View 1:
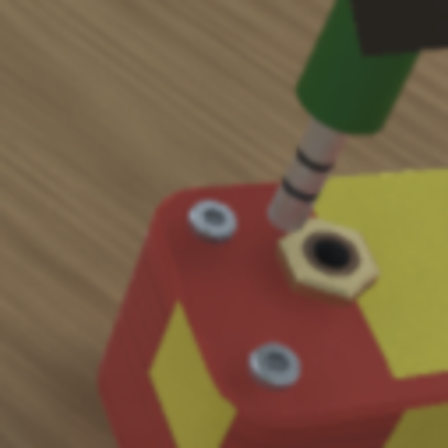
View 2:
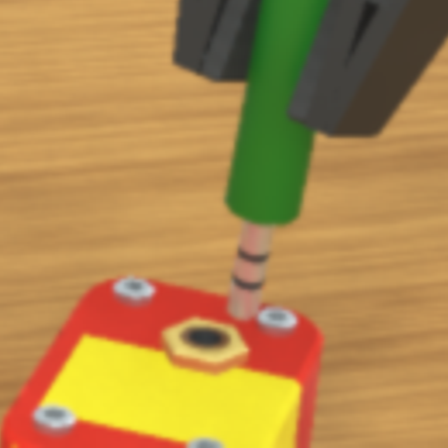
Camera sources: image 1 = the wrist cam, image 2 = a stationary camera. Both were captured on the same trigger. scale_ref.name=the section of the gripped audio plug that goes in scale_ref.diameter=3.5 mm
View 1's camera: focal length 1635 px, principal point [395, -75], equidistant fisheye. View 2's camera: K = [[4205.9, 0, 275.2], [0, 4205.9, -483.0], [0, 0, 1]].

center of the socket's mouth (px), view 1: [331, 253]
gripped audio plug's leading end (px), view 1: [284, 222]
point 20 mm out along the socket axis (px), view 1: [406, 98]
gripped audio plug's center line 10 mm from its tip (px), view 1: [324, 139]
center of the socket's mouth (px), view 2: [205, 337]
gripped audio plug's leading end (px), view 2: [241, 313]
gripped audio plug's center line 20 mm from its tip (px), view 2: [271, 157]
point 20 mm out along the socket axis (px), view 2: [224, 169]
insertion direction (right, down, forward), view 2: [-0.11, 0.95, 0.28]
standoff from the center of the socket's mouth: 2 mm
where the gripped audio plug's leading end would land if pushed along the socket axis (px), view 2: [240, 326]
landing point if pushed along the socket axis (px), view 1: [279, 234]
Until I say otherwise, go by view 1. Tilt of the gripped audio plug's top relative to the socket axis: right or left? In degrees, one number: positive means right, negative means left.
+1
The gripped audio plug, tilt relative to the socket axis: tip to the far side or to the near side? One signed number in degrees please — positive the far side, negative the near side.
-7
